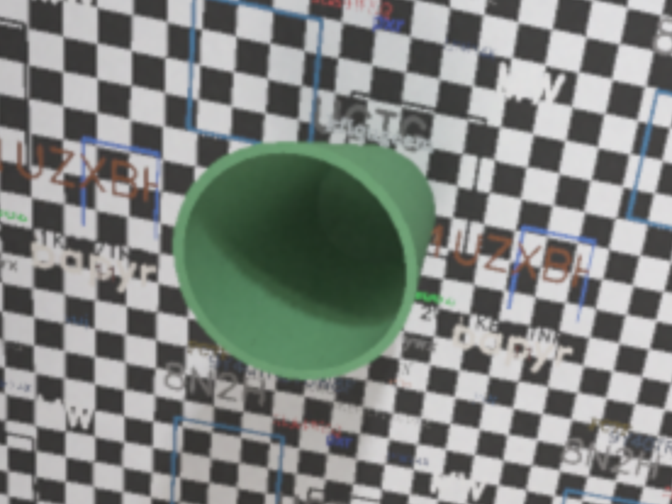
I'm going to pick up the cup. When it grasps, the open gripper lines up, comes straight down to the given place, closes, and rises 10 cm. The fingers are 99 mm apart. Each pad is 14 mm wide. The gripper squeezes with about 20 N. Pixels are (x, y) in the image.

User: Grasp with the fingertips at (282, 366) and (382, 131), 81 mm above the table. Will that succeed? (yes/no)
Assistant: yes
